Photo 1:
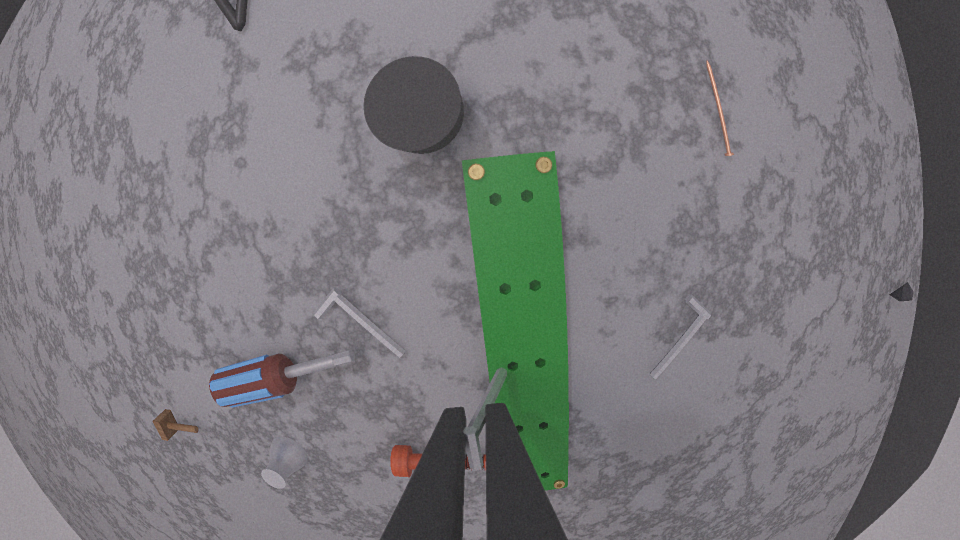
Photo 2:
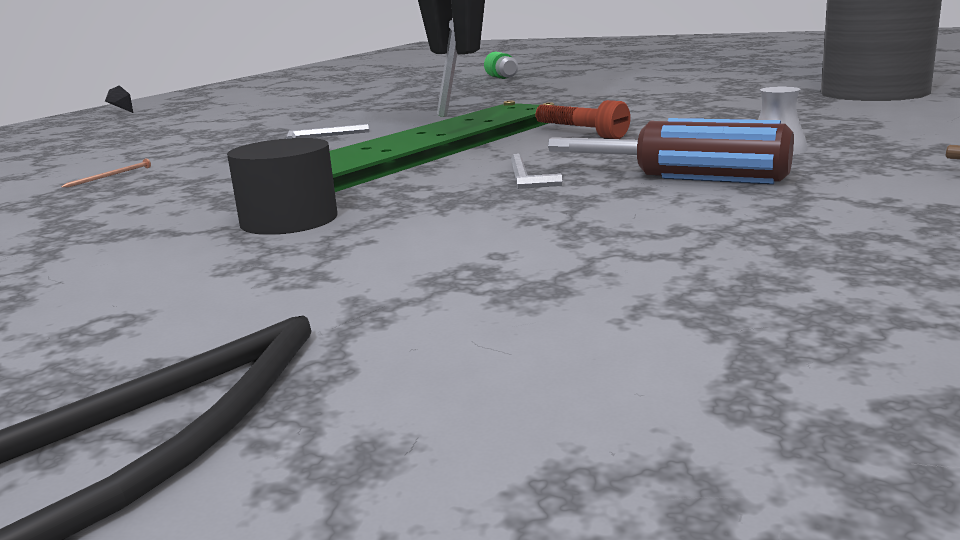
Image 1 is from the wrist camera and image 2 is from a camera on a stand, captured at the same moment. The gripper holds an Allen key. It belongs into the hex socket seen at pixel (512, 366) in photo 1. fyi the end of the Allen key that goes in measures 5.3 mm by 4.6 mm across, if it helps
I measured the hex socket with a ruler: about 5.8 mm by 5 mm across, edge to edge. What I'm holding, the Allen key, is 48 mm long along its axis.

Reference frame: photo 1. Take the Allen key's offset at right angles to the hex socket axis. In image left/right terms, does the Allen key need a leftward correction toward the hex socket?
No
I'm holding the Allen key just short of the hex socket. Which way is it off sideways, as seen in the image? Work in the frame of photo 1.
Left.
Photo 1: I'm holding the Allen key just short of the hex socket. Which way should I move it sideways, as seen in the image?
Right.
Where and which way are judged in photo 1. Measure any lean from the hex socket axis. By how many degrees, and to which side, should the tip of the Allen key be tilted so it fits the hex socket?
17° to the left
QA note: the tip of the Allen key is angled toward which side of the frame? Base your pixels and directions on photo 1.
Right
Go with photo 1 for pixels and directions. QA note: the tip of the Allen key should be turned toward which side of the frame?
Left
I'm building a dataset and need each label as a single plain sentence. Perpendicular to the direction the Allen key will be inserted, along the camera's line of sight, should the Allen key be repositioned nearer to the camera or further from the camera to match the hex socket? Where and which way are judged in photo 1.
It should be repositioned further from the camera.
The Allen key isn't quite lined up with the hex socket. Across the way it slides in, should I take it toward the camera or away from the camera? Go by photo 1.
away
